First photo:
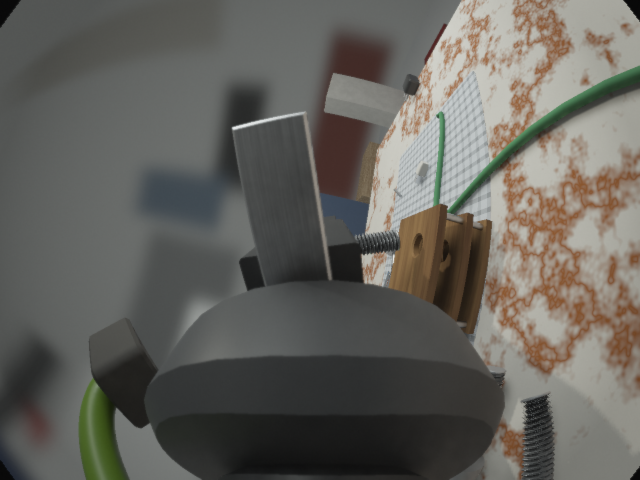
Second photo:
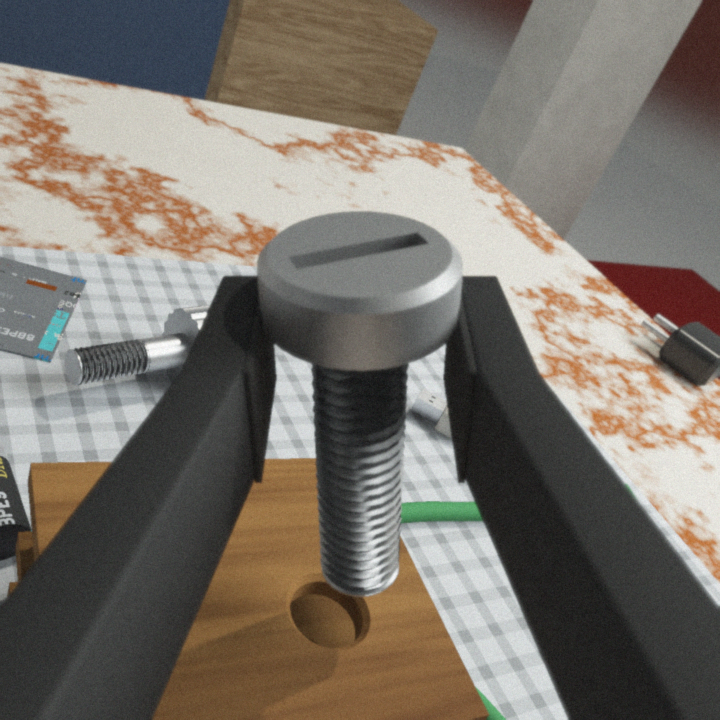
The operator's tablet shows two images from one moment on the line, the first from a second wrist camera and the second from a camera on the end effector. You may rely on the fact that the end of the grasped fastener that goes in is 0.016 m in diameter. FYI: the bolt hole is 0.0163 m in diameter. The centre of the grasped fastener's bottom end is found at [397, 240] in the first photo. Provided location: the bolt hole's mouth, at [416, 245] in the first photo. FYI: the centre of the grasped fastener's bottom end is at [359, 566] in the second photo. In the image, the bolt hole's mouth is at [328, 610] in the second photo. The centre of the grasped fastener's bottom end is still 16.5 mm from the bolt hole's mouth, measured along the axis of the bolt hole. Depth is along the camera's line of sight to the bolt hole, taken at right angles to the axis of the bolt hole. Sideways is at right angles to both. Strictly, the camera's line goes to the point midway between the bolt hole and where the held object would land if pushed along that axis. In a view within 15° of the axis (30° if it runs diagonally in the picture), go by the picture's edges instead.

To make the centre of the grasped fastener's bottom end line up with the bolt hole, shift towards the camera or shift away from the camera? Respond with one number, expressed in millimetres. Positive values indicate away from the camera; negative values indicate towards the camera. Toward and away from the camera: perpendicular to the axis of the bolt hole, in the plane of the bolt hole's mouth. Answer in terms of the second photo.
0.8
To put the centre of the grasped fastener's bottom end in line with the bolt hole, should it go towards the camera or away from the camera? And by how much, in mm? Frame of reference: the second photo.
away, 0.8 mm
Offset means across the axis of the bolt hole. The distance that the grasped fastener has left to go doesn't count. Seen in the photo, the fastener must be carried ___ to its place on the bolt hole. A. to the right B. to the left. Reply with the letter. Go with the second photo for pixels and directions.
B
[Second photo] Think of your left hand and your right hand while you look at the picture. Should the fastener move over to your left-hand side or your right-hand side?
It should move over to the left-hand side.
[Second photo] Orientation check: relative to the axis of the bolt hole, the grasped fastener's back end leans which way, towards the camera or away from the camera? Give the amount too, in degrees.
towards, 9°
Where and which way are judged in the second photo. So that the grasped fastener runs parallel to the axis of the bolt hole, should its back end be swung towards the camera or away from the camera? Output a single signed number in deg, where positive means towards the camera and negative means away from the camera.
-9
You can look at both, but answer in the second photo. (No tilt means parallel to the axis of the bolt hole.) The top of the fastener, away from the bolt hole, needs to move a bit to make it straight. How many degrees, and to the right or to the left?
19° to the right
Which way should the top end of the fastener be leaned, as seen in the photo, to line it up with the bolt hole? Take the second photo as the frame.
Right
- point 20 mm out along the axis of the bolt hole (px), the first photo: [392, 239]
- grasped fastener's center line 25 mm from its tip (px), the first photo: [363, 244]
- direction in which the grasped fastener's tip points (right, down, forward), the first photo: [0.99, -0.13, -0.06]
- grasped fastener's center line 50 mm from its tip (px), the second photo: [359, 362]
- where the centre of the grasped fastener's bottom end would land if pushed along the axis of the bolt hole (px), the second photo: [332, 615]
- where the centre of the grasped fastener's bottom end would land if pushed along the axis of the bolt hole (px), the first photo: [417, 244]
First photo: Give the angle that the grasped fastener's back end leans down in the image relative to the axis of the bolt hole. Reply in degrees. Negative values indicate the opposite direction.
20
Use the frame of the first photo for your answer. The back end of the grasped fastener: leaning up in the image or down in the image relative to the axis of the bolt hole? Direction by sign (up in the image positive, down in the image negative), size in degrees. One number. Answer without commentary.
-20
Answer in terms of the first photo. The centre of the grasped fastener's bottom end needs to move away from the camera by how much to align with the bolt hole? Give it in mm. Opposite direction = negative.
1.3
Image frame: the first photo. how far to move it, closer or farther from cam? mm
farther, 1.3 mm
